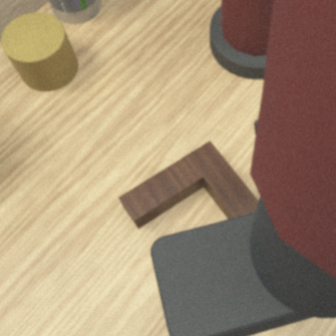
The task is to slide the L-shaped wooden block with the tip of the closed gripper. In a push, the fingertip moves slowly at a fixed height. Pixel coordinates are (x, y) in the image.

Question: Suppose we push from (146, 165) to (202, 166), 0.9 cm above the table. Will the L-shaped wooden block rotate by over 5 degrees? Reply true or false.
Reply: true
